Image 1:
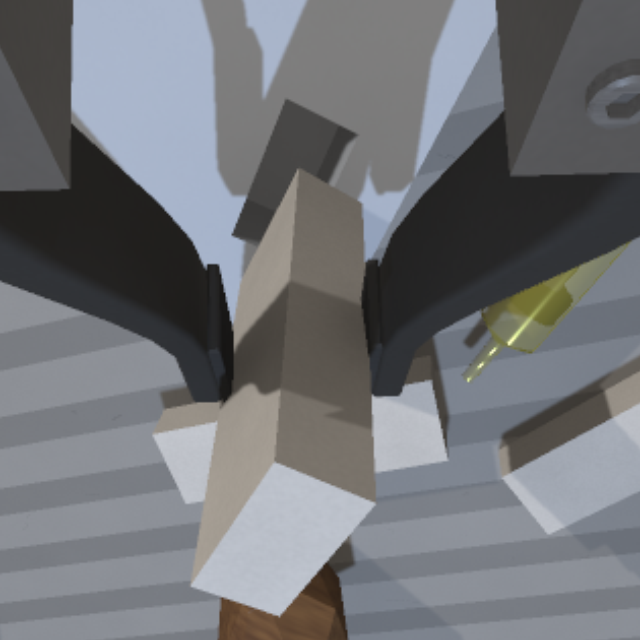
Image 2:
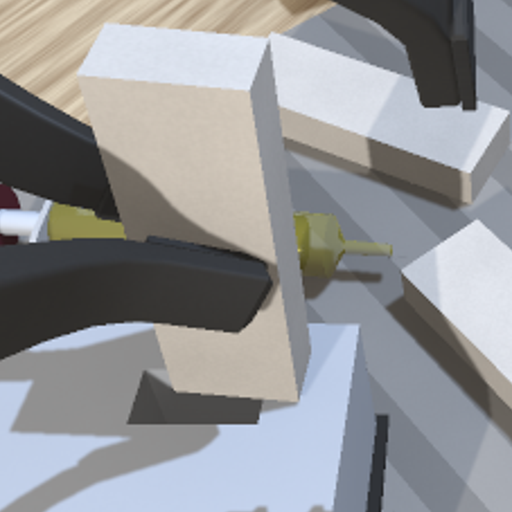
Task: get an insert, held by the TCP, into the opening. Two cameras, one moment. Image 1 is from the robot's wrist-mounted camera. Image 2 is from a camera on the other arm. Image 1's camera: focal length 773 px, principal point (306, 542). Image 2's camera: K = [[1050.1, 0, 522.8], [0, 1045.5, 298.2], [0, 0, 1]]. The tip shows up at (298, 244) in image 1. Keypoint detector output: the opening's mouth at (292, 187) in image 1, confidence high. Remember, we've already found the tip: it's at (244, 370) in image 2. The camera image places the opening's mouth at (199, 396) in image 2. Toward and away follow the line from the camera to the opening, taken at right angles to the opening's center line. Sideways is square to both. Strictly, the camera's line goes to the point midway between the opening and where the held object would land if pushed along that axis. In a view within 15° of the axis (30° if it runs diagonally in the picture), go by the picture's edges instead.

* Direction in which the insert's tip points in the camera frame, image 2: [-0.07, 0.66, 0.75]
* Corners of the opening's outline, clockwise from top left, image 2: (144, 369), (269, 369), (257, 424), (126, 423)
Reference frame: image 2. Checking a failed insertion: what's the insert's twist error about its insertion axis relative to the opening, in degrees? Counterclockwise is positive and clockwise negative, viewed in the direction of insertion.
-3°
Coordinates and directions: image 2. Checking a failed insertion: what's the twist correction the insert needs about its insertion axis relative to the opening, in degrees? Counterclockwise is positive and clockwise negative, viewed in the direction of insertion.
3°
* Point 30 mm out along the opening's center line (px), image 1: (295, 270)
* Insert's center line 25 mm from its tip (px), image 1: (293, 323)
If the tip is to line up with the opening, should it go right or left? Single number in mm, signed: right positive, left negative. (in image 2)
-8.9
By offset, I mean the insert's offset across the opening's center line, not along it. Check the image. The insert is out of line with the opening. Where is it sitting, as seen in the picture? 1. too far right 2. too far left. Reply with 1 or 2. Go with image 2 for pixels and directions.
1
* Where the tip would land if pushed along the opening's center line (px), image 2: (245, 376)
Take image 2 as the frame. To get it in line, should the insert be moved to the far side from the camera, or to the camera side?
To the camera side, 1.0 mm.
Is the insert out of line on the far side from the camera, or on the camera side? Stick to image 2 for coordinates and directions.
On the far side from the camera, 1.0 mm.
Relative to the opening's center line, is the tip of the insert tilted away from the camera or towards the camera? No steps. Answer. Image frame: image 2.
Away
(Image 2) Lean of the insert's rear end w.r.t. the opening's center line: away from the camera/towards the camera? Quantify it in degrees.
3 degrees towards
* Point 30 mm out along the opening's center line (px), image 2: (158, 283)
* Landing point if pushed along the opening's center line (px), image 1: (298, 239)
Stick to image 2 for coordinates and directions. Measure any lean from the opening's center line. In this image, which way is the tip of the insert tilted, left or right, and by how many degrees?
Left, 3 degrees
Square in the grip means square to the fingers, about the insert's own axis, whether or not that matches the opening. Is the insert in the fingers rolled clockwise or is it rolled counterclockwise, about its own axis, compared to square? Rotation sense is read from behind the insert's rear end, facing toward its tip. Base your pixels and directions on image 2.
Clockwise
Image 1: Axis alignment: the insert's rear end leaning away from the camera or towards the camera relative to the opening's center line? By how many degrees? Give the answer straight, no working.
3 degrees away
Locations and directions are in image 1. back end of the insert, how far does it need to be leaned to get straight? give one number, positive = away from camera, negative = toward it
-3°
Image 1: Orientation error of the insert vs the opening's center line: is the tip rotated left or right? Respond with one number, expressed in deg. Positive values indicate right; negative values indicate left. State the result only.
3
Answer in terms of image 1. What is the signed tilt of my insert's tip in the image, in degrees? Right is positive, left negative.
3°
